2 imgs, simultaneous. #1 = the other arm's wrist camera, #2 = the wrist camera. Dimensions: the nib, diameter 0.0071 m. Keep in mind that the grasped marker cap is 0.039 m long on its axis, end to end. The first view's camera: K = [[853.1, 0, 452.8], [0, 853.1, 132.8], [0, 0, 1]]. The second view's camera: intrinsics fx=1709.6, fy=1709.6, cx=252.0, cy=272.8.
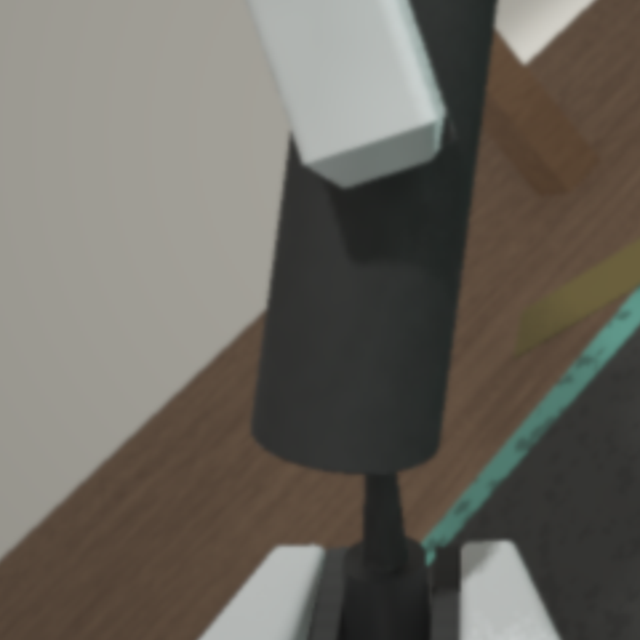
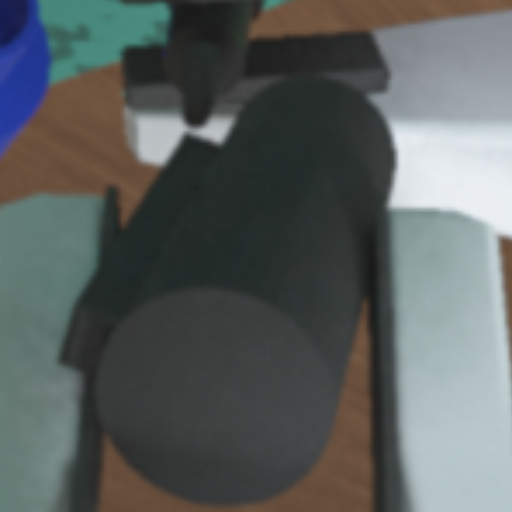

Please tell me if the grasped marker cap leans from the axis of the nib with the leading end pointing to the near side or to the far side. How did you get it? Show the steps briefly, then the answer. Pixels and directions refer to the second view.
Leading end at (311, 157)
30 mm back along its center line: (243, 328)
If it were straight, that would be at (306, 407)
The difference has a component of 67.2 px to the near side
At about 14.73 px/mm, that's 67.2 / 14.73 = 4.6 mm
Its tail end leans asin(4.6 / 30) = 9° that way, so its leading end points to the far side
Final answer: far side

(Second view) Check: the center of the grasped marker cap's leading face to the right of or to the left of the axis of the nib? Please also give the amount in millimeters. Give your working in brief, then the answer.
Leading end at (311, 157), nib at (195, 116)
Gap along the axis ≈ 4.3 mm
Pushed straight on, it lands at (312, 130)
Its miss has a component of 117.6 px right
Scale that way ≈ 13.66 px/mm
Offset = 117.6 / 13.66 = 8.6 mm
Final answer: 8.6 mm right

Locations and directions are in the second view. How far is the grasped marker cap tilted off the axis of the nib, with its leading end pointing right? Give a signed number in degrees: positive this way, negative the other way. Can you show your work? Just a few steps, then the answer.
Leading end at (311, 157)
30 mm back along its center line: (243, 328)
If it were straight, that would be at (306, 407)
The difference has a component of 71.0 px left
At about 17.95 px/mm, that's 71.0 / 17.95 = 4.0 mm
Its tail end leans asin(4.0 / 30) = 8° that way, so its leading end points right
Final answer: 8
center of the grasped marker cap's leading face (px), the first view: (345, 438)
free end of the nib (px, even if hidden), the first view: (379, 440)
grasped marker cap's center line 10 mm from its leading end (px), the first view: (365, 285)
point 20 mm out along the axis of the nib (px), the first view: (367, 178)
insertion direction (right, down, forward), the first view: [0.04, 0.99, 0.10]
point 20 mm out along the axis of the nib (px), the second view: (174, 258)
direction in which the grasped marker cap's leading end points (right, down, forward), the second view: [0.16, -0.38, 0.91]
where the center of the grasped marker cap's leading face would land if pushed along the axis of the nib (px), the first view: (348, 500)

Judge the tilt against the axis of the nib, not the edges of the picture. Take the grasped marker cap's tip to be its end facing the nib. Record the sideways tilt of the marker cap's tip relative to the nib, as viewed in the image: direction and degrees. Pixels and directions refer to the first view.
Left, 10°

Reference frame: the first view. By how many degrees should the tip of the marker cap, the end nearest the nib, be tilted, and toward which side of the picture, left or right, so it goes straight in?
10° to the right

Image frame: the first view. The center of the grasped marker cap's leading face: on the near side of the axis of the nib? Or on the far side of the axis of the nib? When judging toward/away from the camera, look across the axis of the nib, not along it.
near side

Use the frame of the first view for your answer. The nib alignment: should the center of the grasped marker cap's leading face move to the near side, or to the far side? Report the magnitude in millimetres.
8.3 mm to the far side
